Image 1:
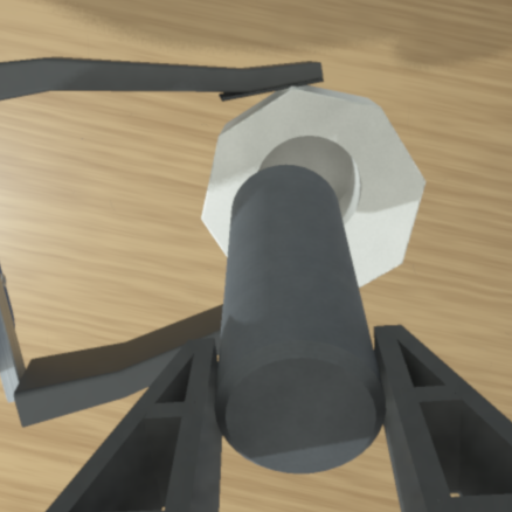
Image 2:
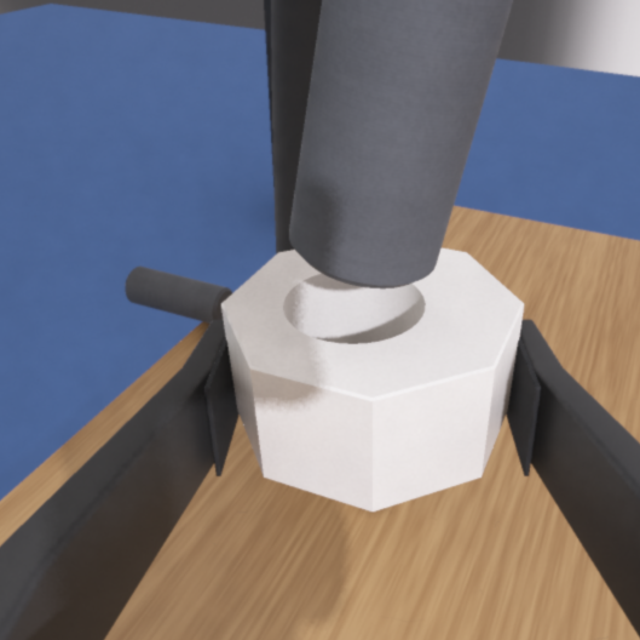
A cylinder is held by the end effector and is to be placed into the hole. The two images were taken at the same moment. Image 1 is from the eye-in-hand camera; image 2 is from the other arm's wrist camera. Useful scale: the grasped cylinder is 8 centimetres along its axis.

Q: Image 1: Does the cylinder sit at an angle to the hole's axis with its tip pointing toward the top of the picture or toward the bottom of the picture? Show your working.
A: Tip at x=284, y=211
50 mm back along its center line: x=292, y=316
If it were straight, that would be at x=287, y=272
The difference has a component of 45.2 px toward the bottom of the picture
At about 4.61 px/mm, that's 45.2 / 4.61 = 9.8 mm
Its tail end leans asin(9.8 / 50) = 11° that way, so its tip points toward the top of the picture
=> Up

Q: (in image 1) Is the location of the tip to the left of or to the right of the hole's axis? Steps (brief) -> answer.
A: Tip at x=284, y=211, hole at x=308, y=188
Gap along the axis ≈ 15.8 mm
Pushed straight in, it lands at x=284, y=198
Its miss has a component of 23.5 px to the left
Scale that way ≈ 3.46 px/mm
Offset = 23.5 / 3.46 = 6.8 mm
=> Left

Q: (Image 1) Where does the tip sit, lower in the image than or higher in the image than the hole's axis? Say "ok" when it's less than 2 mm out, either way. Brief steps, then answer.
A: Tip at x=284, y=211, hole at x=308, y=188
Gap along the axis ≈ 15.8 mm
Pushed straight in, it lands at x=284, y=198
Its miss has a component of 10.6 px toward the bottom of the picture
Scale that way ≈ 3.35 px/mm
Offset = 10.6 / 3.35 = 3.2 mm
=> Lower
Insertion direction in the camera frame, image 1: [0.09, -0.24, 0.97]
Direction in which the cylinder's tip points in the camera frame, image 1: [0.06, -0.43, 0.90]
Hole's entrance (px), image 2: x=354, y=303
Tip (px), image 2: x=361, y=253
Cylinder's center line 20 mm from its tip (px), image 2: x=383, y=155
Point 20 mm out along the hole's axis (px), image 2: x=353, y=217
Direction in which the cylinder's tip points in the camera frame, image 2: [-0.20, 0.79, 0.58]
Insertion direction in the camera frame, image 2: [0.00, 0.81, 0.58]
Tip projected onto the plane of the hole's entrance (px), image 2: x=362, y=321

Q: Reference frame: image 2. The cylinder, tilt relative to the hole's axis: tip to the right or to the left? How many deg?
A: Left, 11°
